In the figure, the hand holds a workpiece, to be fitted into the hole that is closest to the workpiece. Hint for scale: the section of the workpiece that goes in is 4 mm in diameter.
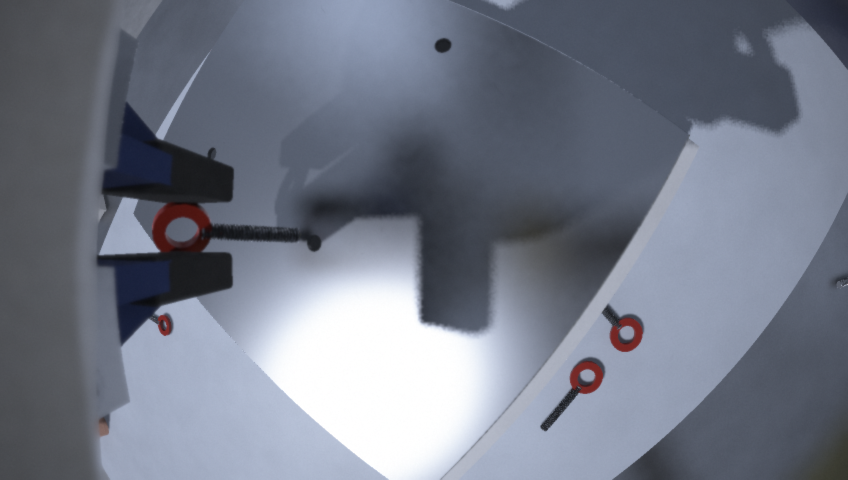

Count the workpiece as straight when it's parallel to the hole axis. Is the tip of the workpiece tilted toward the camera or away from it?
toward

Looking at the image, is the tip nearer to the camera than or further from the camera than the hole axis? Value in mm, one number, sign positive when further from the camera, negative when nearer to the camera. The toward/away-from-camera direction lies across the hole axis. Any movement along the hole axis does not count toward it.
3.8

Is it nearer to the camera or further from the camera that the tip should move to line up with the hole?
Nearer

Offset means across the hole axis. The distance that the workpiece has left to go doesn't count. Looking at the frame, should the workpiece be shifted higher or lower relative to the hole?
Lower

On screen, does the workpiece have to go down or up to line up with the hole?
Down
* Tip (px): (297, 235)
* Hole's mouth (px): (314, 243)
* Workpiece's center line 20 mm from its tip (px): (220, 231)
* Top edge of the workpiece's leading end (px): (298, 227)
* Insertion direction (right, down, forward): [0.27, 0.02, 0.96]
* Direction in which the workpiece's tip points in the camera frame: [0.73, 0.04, 0.68]
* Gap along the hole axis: 2.0 mm
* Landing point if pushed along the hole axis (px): (302, 235)
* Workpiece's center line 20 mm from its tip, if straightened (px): (244, 232)
